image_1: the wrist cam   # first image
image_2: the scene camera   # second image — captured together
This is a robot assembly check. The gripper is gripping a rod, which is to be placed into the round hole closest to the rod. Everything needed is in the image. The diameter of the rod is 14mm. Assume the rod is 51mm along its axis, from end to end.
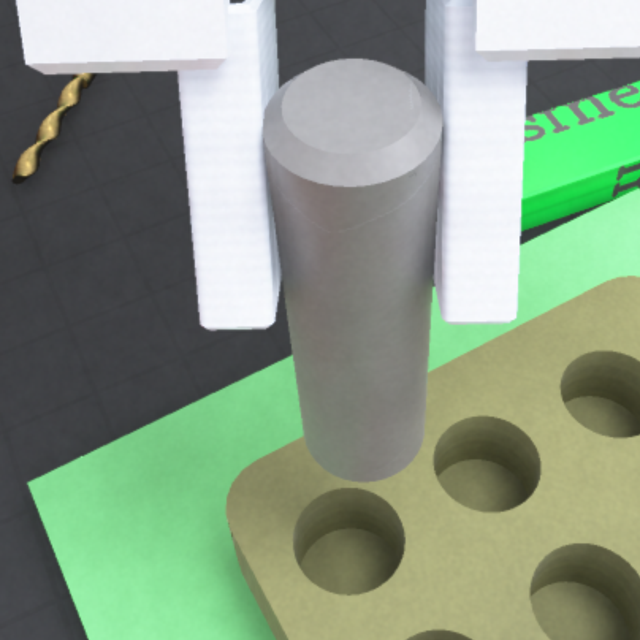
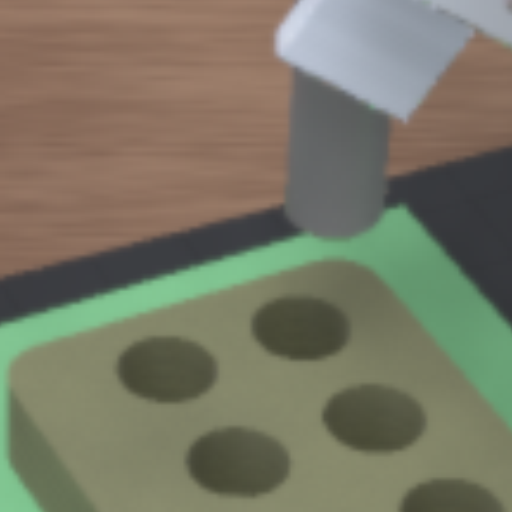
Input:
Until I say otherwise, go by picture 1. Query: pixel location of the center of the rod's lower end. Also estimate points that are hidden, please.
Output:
(364, 433)
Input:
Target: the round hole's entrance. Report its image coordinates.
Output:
(348, 539)
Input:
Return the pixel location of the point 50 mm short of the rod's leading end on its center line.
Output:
(351, 118)
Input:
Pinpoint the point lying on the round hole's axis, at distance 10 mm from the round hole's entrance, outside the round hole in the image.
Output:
(347, 505)
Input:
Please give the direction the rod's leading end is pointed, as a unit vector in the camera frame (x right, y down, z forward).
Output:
[0.04, 0.64, 0.77]
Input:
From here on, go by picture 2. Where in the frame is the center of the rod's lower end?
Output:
(333, 217)
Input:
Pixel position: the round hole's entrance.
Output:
(301, 328)
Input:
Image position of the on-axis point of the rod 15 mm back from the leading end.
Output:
(339, 128)
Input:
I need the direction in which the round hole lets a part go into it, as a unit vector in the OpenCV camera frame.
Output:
[-0.01, 0.65, 0.76]
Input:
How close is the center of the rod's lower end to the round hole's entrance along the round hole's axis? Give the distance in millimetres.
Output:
22.2 mm
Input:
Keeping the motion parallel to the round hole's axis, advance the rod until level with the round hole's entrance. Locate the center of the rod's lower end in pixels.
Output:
(321, 339)
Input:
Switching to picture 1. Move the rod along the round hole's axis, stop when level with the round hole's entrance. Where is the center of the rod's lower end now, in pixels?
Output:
(365, 517)
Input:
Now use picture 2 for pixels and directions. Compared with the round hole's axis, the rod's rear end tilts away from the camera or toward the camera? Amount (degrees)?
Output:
Away, 0.5°
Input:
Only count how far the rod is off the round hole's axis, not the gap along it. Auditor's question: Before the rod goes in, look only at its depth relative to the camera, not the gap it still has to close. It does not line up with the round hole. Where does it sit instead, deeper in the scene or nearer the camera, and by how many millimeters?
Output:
Nearer the camera, 2.1 mm
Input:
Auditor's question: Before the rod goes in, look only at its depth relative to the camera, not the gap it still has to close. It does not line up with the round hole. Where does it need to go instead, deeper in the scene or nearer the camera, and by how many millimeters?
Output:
Deeper in the scene, 2.1 mm
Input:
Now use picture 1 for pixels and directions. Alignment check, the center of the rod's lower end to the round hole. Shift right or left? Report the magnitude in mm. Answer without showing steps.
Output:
Left, 2.3 mm
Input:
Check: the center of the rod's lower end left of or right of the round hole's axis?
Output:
Right
